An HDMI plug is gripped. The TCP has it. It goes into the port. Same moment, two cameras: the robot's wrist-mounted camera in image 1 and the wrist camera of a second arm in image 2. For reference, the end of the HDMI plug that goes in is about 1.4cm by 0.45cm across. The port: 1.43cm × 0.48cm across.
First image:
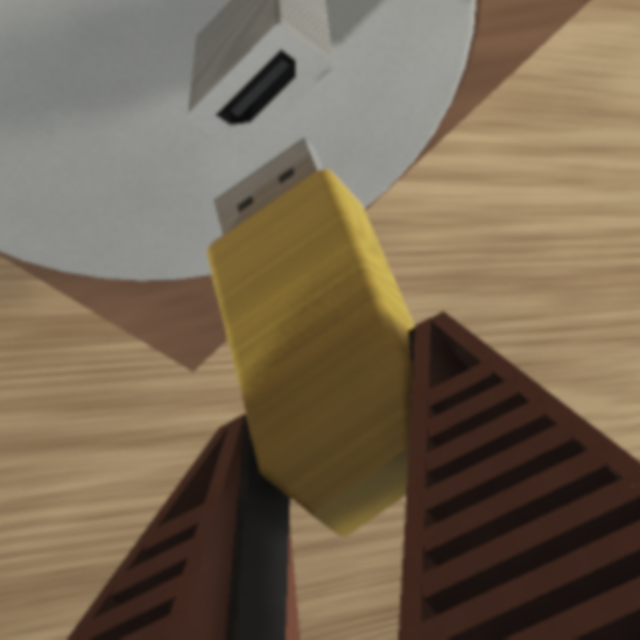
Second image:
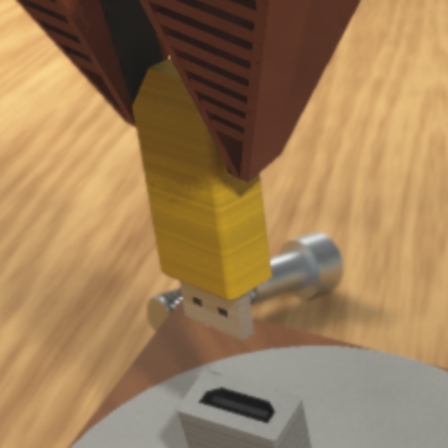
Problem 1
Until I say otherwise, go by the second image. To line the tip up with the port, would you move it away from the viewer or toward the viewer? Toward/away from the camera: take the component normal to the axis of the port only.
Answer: Toward
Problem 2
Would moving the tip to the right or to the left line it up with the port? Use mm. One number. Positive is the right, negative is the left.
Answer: -1
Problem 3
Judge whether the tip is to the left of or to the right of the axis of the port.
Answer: Right
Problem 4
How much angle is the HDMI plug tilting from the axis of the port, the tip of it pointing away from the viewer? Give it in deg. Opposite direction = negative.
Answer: -13
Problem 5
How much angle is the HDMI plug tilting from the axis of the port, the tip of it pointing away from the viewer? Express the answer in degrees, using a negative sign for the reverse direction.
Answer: -13
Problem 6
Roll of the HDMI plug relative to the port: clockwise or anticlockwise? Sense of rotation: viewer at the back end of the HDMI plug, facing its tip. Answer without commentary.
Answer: Clockwise
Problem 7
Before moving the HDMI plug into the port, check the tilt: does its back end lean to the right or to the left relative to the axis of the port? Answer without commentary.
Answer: Right
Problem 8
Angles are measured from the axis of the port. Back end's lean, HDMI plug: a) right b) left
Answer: a
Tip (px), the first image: [267, 176]
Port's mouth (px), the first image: [260, 91]
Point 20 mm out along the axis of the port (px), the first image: [260, 176]
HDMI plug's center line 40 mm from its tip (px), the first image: [361, 453]
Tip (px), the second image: [223, 323]
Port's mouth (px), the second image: [238, 403]
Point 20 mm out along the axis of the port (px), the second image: [218, 323]
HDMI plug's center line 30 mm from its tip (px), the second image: [198, 156]
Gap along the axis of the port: 19 mm
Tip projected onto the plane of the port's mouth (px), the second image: [241, 398]
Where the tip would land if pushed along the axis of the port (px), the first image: [266, 95]
